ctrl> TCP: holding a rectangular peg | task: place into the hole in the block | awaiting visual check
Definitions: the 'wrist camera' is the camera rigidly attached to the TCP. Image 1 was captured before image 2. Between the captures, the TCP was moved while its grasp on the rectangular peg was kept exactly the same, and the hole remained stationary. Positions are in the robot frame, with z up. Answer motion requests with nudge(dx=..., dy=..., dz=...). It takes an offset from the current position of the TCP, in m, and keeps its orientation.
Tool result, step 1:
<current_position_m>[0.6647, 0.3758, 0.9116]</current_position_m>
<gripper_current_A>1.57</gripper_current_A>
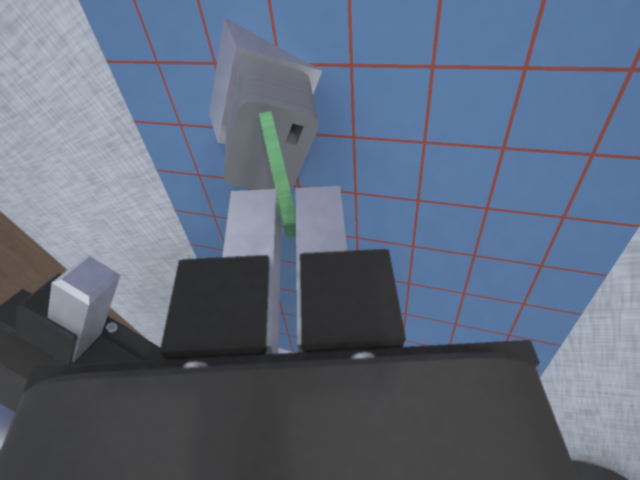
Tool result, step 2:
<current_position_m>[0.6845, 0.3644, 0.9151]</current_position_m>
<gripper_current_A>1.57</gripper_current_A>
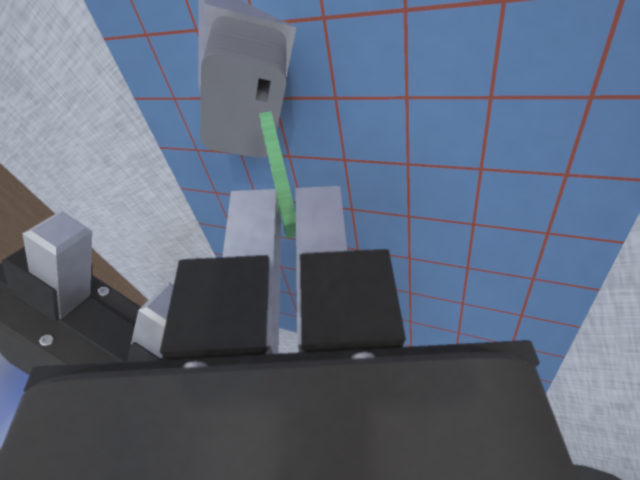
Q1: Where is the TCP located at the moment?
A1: [0.6845, 0.3644, 0.9151]

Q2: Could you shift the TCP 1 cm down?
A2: nudge(dx=0.0000, dy=0.0000, dz=-0.0100)

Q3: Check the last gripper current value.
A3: 1.57 A
